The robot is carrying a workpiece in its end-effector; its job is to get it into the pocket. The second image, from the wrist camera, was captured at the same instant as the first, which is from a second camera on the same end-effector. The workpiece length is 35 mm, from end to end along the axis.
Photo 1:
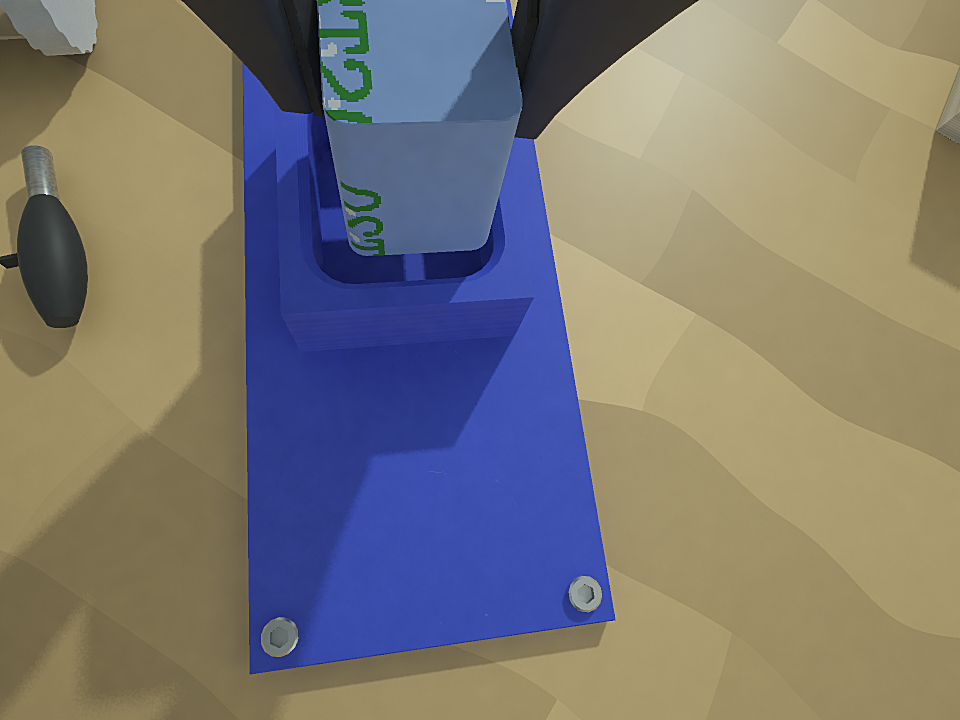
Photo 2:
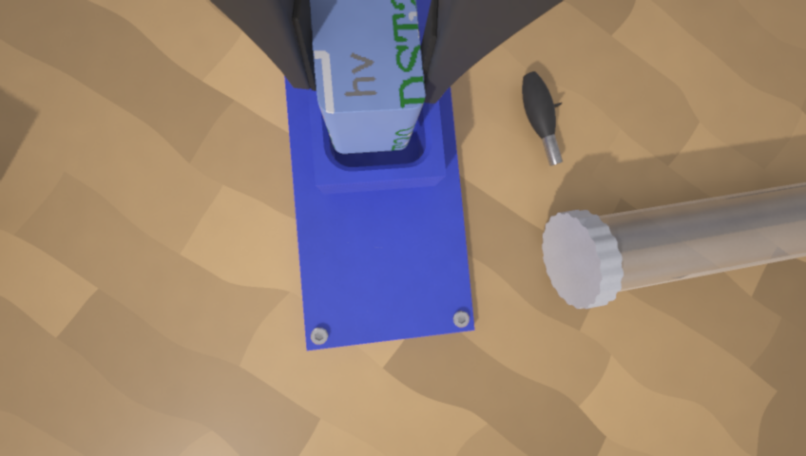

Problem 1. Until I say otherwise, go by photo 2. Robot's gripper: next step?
It's lined up and straight, so push it straight in.
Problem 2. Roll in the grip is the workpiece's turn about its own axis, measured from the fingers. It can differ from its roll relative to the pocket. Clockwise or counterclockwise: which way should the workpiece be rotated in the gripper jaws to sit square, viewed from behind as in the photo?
Clockwise
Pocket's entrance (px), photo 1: (398, 174)
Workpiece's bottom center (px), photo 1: (412, 171)
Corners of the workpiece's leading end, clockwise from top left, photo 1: (339, 97), (468, 95), (490, 249), (349, 257)
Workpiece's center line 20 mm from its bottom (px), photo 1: (413, 95)
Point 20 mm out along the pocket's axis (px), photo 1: (397, 99)
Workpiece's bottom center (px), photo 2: (367, 102)
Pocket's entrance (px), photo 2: (375, 103)
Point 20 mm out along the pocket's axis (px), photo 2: (376, 74)
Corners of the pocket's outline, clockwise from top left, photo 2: (320, 45), (417, 42), (428, 160), (331, 167)
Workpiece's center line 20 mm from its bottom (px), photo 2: (367, 72)
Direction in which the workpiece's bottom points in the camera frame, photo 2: [-0.10, 0.05, 0.99]
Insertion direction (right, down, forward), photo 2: [-0.10, 0.05, 0.99]
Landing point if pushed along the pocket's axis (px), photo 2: (367, 103)
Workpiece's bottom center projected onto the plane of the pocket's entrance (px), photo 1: (412, 174)
